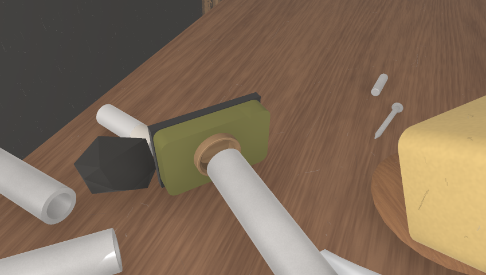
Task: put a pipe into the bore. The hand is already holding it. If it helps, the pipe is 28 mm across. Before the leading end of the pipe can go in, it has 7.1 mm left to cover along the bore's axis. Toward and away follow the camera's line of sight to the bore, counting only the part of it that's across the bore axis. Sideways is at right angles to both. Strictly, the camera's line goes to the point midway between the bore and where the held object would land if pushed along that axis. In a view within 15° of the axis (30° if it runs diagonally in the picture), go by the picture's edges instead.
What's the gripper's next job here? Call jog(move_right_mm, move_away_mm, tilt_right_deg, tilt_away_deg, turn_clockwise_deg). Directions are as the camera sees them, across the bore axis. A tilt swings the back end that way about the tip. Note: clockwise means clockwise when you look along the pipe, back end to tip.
jog(0.0, 0.0, 0, 0, 0)
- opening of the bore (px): (219, 157)
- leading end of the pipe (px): (224, 164)
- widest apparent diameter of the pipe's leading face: 39 px
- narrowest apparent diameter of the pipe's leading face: 24 px
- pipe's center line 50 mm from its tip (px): (260, 213)
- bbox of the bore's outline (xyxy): [202, 142, 236, 172]
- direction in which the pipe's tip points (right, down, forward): [-0.48, -0.58, 0.66]
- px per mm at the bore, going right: 1.4
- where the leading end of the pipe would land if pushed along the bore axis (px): (219, 157)
